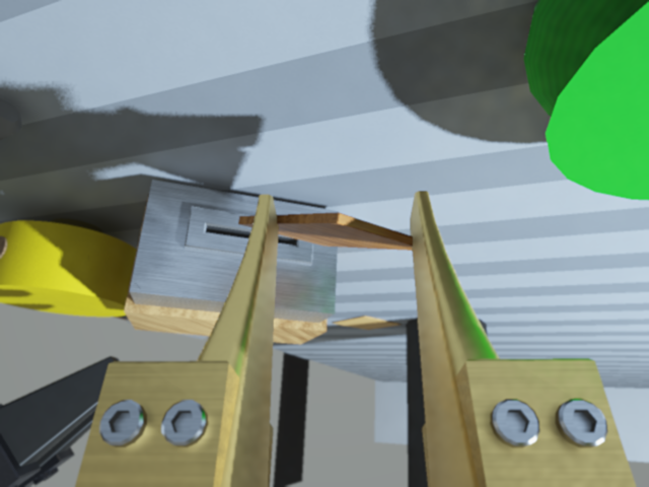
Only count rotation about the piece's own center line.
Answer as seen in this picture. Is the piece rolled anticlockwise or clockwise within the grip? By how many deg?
Clockwise, 14 degrees
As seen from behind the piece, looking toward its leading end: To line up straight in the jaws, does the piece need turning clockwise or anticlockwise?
Anticlockwise
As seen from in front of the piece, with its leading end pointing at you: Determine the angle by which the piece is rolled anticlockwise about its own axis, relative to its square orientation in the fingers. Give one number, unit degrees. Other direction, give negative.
14
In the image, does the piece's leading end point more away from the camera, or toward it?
Away
